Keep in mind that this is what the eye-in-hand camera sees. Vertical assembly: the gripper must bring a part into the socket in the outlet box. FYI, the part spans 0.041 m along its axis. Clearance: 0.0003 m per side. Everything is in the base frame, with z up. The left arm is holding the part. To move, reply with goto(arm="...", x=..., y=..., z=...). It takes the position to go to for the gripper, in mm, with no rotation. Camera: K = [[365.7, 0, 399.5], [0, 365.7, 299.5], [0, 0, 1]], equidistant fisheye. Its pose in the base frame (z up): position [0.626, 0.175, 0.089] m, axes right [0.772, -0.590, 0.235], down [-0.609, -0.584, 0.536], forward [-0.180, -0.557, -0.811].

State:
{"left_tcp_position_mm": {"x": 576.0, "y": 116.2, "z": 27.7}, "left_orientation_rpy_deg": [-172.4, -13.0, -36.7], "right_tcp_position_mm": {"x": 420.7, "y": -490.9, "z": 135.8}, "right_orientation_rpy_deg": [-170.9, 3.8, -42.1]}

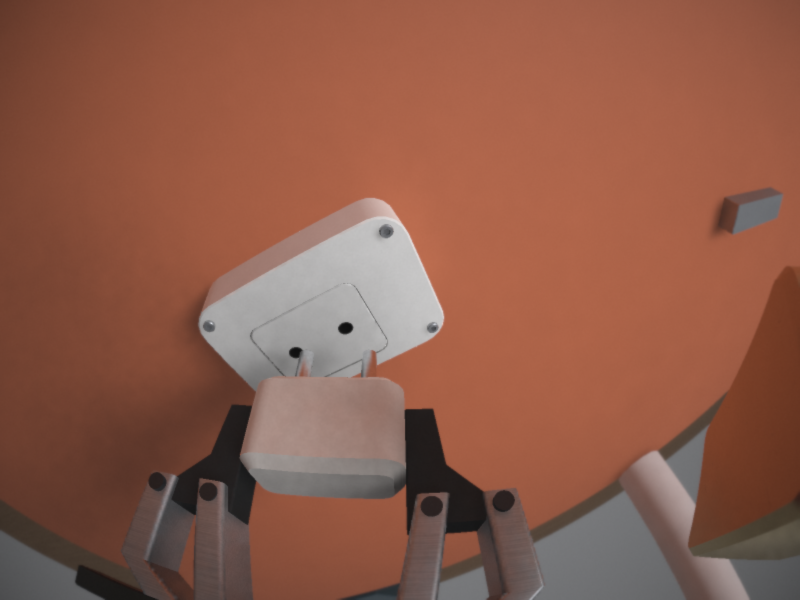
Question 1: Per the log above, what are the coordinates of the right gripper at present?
{"x": 420.7, "y": -490.9, "z": 135.8}
